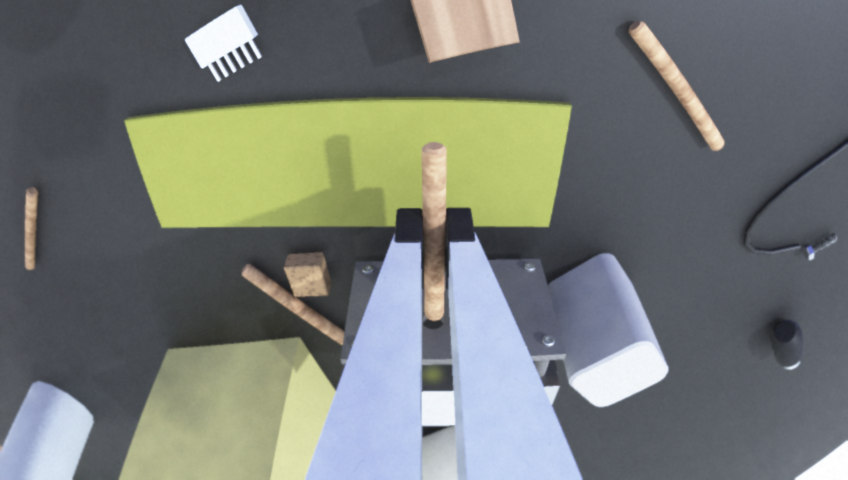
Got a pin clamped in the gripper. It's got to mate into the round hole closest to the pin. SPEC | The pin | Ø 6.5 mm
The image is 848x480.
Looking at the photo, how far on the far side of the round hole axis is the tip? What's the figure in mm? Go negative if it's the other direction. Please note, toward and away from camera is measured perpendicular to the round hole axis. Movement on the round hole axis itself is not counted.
-0.8

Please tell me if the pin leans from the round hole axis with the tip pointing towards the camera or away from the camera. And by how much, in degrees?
0°
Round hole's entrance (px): [433, 320]
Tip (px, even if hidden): [434, 315]
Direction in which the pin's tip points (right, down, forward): [0.02, 0.78, 0.62]
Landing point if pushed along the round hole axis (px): [434, 322]
